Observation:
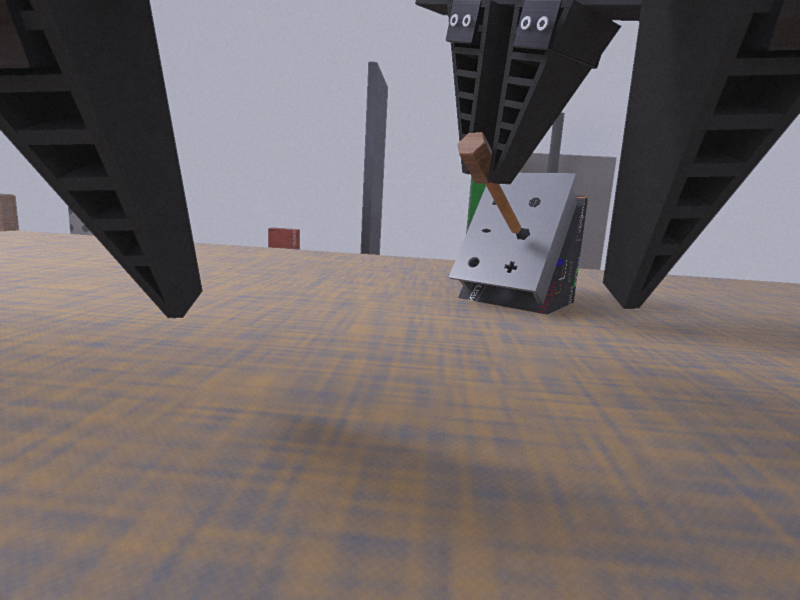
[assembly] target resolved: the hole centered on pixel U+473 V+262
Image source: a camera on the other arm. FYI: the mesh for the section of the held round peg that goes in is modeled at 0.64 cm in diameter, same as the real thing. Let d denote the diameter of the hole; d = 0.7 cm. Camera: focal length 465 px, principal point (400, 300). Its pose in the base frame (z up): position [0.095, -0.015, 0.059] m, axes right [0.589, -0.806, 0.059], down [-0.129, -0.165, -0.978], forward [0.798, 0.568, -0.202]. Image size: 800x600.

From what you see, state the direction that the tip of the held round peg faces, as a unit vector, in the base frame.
[0.82, -0.04, -0.57]
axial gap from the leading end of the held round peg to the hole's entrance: 11.0 mm
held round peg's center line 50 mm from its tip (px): (485, 171)
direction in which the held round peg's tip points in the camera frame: [0.49, 0.46, 0.75]
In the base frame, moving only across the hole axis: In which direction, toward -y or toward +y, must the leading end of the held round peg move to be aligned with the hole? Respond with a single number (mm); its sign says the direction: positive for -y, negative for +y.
-23.9
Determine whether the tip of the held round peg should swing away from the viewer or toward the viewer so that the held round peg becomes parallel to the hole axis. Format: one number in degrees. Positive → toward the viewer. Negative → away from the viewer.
-1
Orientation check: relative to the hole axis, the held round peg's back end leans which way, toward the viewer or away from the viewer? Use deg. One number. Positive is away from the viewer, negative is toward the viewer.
1
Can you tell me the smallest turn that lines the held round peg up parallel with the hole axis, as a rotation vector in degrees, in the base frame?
[1, 0, 2]
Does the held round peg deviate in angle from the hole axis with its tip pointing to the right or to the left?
right
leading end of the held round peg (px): (515, 228)
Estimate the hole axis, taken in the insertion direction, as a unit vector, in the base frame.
[0.82, 0.00, -0.57]
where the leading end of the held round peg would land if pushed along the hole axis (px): (520, 239)
